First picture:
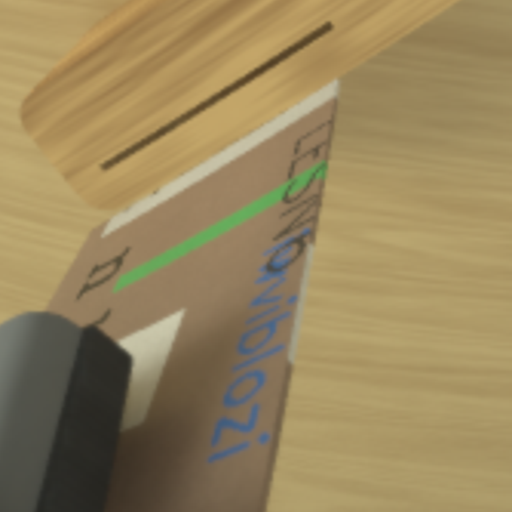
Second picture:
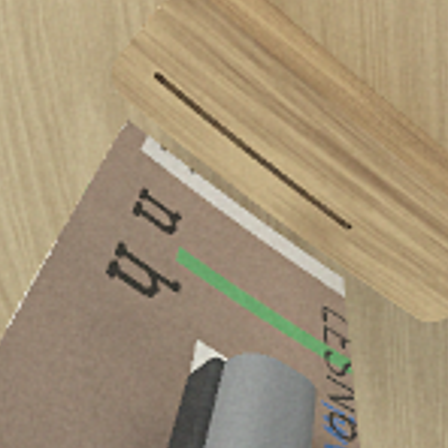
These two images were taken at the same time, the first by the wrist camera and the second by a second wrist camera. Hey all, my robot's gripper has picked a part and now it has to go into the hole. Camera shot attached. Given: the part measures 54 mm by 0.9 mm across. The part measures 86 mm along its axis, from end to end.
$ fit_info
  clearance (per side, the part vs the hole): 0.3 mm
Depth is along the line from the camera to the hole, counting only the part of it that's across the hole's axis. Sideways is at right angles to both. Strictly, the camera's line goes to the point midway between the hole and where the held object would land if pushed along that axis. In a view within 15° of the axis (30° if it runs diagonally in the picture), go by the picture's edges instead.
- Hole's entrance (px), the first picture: (209, 102)
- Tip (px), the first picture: (208, 162)
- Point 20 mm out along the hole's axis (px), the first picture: (185, 153)
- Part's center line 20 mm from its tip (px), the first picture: (181, 225)
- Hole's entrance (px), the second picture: (255, 155)
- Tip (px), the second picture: (236, 205)
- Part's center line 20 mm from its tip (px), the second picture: (227, 258)
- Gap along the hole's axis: 16.3 mm
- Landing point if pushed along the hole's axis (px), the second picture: (243, 170)
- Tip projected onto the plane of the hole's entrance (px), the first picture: (226, 120)
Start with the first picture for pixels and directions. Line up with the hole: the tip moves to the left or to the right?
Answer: Left
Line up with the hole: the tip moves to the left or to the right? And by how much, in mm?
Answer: 4.1 mm left
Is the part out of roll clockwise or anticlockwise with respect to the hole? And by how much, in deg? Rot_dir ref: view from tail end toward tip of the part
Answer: 0.9° anticlockwise
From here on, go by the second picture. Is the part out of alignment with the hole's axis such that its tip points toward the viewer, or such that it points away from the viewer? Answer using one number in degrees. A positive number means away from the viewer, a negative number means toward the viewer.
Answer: 0.0
